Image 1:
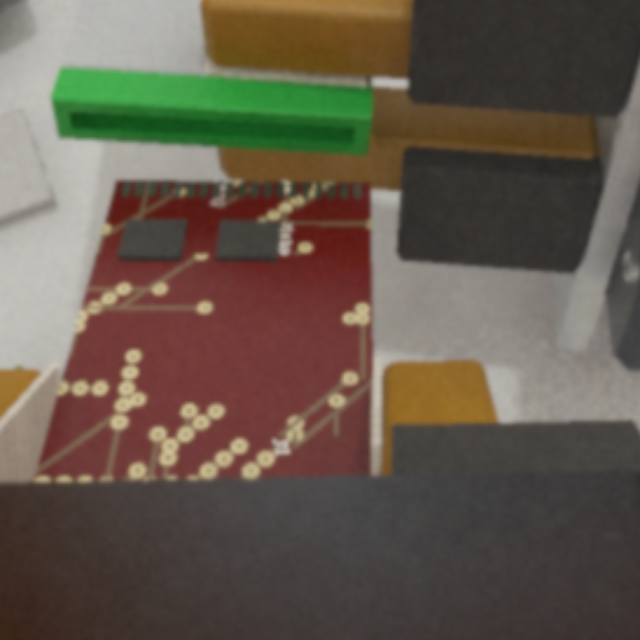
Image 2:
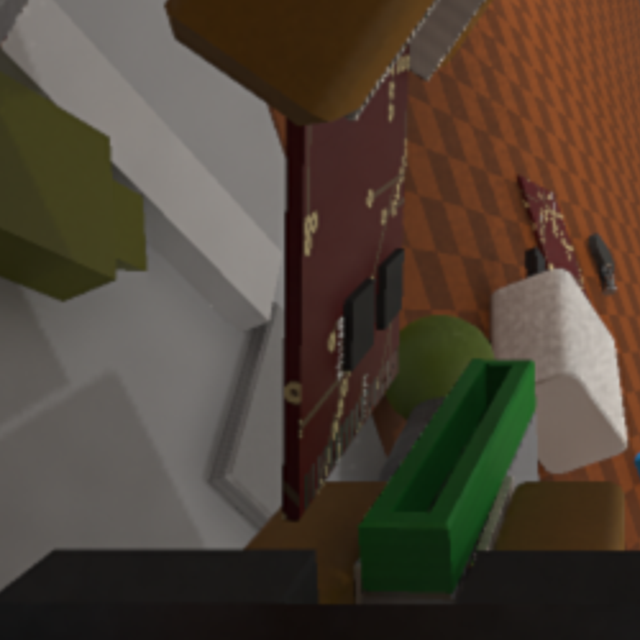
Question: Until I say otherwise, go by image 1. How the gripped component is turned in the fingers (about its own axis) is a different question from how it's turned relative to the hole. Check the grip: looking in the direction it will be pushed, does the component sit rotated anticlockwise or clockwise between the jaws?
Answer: It sits rotated clockwise between the jaws.

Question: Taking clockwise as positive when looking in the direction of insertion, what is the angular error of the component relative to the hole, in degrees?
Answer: -3°

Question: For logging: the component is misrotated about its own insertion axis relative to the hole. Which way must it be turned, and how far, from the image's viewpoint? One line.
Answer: clockwise 3 degrees

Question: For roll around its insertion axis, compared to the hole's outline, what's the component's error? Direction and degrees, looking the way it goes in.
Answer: Counterclockwise 3°

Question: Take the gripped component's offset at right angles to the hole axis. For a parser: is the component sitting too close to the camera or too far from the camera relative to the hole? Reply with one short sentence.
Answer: It is too far from the camera.

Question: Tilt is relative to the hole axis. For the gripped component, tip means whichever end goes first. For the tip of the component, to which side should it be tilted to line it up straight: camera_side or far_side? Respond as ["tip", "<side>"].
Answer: ["tip", "camera_side"]

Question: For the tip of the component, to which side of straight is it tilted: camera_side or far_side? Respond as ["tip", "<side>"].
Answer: ["tip", "far_side"]

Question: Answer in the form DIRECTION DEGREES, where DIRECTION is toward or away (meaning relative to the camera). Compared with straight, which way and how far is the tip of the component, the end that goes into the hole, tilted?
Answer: away 5

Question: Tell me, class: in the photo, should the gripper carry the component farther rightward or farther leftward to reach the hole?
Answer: It should carry it farther leftward.

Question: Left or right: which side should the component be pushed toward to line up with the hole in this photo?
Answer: left

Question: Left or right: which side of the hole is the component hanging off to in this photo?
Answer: right
